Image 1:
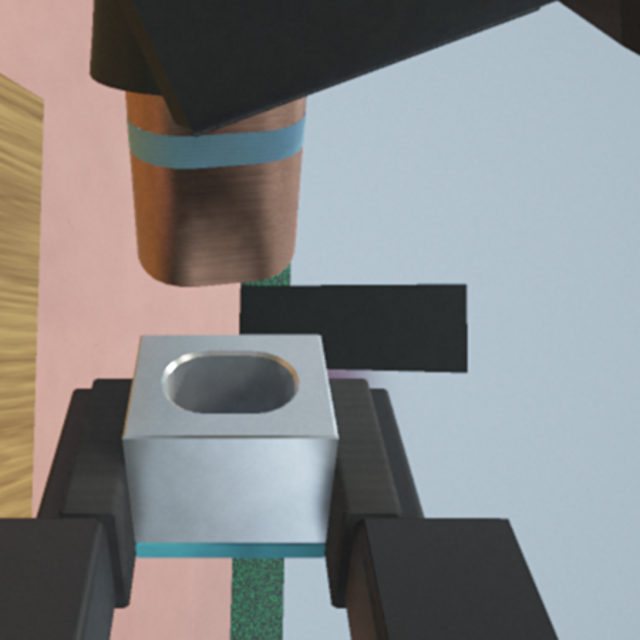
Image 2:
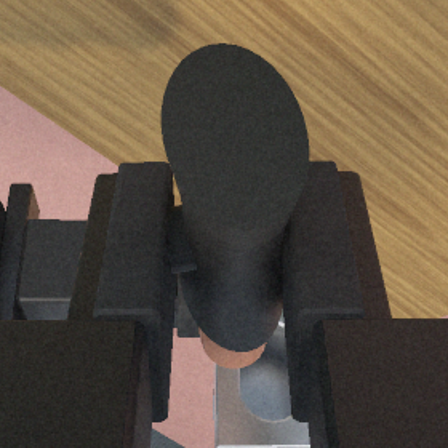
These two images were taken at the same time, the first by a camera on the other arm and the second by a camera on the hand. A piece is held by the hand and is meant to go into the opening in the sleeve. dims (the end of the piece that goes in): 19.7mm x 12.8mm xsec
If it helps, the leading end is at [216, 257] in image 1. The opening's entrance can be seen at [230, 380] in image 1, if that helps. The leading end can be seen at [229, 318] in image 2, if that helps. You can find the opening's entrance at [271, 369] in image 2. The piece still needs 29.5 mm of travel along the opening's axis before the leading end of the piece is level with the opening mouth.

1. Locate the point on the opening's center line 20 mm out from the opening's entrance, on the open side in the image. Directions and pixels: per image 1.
[230, 276]
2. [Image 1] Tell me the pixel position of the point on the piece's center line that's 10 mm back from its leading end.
[216, 185]
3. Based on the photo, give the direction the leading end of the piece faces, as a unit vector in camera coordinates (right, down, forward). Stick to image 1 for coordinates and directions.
[-0.01, 0.81, 0.59]
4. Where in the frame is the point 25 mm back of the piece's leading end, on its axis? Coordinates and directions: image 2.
[230, 270]
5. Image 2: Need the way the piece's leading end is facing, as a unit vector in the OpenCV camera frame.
[0.01, 0.59, 0.81]
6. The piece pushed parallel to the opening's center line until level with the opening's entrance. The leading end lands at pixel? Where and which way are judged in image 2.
[225, 362]
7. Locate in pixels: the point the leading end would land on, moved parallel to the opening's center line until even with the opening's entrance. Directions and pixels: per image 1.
[219, 426]
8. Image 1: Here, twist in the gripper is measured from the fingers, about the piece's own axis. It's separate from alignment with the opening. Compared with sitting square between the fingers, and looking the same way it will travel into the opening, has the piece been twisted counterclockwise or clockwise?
counterclockwise
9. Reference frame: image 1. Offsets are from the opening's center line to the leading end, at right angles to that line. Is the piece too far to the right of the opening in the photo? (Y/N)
N
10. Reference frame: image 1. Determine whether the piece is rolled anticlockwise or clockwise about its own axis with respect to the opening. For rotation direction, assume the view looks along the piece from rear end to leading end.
anticlockwise
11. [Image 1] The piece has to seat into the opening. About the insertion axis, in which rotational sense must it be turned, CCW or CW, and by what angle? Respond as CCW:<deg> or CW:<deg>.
CW:11
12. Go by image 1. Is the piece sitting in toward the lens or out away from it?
in
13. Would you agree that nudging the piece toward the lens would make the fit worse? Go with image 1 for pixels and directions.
Yes
